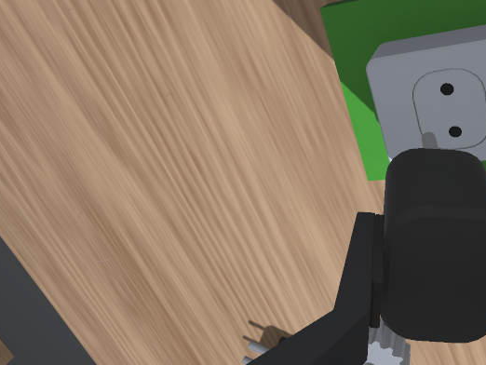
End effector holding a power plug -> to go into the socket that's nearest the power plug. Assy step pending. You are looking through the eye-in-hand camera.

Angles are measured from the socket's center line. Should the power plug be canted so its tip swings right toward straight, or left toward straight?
Right
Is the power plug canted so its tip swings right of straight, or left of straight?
Left
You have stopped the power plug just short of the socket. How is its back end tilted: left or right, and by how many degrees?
Right, 9°
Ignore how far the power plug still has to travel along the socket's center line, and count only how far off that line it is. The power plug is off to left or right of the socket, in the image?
Left
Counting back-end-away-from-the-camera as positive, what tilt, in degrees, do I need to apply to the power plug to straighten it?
2 degrees
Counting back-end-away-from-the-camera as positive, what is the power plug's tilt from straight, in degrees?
-2 degrees
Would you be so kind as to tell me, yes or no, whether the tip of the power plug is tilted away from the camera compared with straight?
Yes
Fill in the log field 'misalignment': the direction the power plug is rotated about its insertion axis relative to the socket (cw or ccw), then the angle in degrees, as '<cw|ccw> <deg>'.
cw 16
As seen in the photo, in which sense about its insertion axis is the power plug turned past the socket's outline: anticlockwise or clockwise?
clockwise
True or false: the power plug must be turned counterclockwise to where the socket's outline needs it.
True
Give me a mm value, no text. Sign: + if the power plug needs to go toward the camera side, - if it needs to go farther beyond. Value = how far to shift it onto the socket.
1
